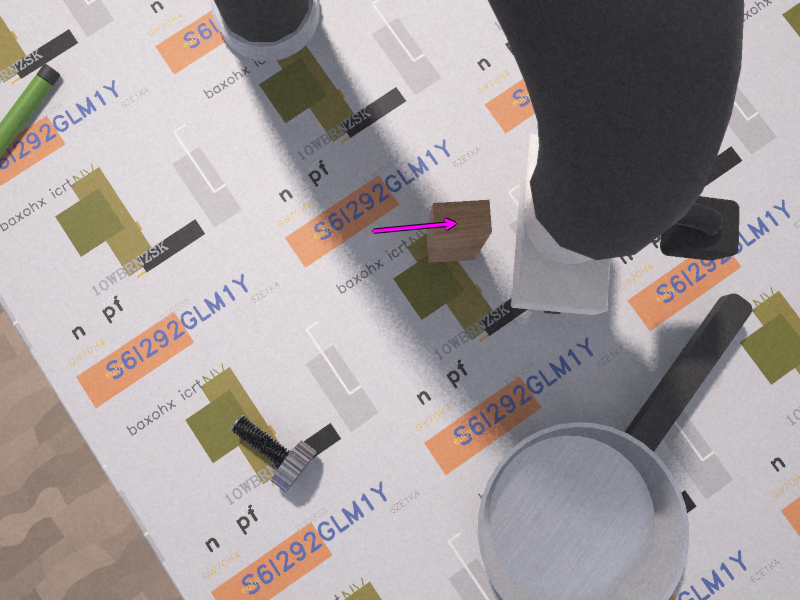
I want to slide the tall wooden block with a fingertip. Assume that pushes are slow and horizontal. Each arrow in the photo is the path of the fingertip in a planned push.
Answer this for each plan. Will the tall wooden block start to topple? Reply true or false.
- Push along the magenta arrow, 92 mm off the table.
true
